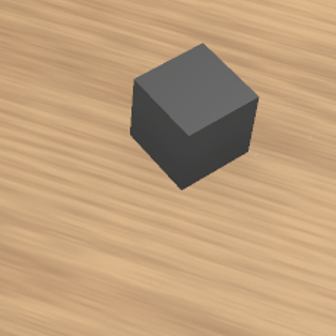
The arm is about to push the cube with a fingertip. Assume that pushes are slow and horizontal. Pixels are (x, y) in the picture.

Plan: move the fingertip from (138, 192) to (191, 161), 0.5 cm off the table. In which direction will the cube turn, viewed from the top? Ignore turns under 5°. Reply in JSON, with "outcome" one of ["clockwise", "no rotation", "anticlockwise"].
{"outcome": "anticlockwise"}
